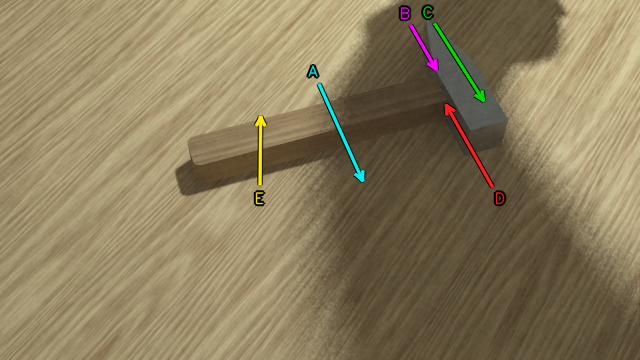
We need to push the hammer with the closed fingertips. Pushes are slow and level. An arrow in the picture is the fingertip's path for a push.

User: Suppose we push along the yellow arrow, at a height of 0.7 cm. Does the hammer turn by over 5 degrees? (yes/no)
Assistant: yes
